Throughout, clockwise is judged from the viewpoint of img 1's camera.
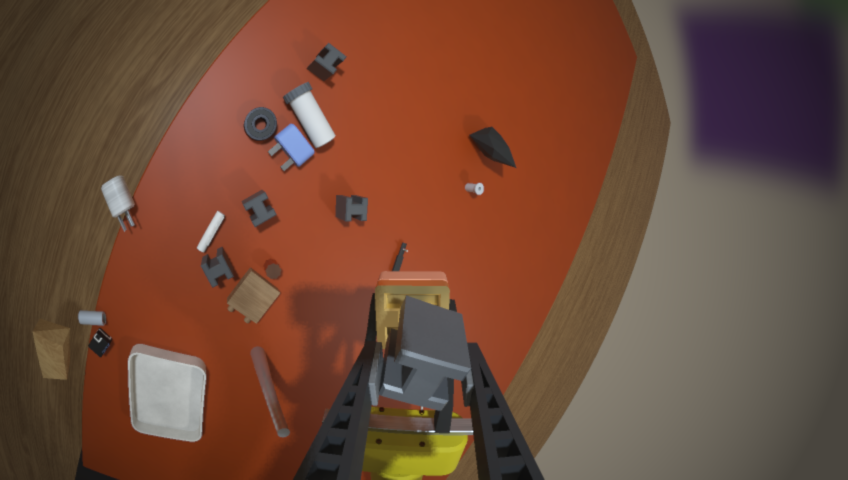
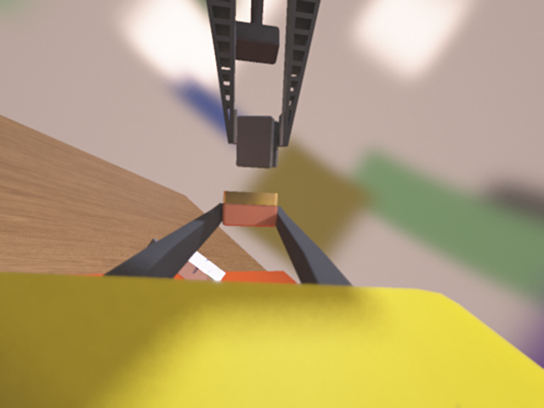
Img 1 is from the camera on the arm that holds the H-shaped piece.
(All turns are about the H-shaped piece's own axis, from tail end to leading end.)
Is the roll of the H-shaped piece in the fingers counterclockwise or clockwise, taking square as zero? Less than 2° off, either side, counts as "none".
clockwise
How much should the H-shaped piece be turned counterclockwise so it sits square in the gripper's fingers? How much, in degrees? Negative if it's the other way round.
21.1
